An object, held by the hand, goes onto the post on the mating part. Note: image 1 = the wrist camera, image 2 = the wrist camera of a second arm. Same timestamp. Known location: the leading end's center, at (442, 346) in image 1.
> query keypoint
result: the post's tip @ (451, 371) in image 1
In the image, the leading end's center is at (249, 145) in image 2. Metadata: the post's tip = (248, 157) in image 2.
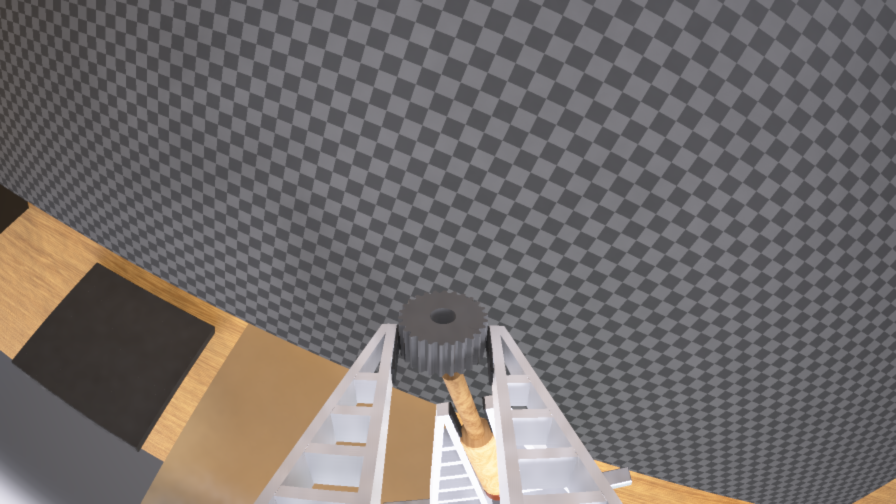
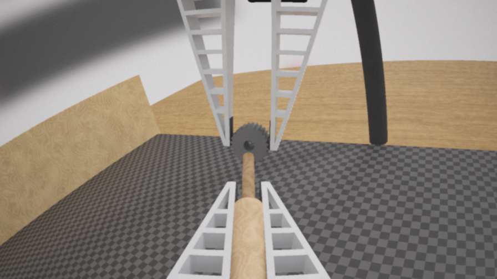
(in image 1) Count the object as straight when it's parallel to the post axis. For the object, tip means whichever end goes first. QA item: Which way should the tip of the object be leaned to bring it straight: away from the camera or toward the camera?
The tip should be leaned 7° away from the camera.
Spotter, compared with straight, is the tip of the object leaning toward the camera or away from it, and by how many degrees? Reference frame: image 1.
Toward the camera, 7°
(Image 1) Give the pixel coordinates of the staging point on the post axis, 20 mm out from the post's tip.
(436, 333)
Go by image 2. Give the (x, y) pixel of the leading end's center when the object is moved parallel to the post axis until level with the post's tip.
(249, 157)
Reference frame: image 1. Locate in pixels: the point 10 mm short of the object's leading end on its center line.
(443, 320)
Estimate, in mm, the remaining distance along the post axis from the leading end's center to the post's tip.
13.4 mm
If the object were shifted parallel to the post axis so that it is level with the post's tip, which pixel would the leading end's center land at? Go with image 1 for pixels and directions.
(452, 371)
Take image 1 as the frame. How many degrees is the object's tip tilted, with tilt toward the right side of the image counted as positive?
-17°
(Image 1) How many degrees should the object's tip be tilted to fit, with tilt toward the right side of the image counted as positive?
17°
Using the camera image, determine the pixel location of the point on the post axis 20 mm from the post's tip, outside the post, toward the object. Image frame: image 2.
(248, 140)
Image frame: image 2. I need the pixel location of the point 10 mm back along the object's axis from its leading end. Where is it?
(252, 140)
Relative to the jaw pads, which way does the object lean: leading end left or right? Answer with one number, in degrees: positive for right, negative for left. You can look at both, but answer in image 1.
0
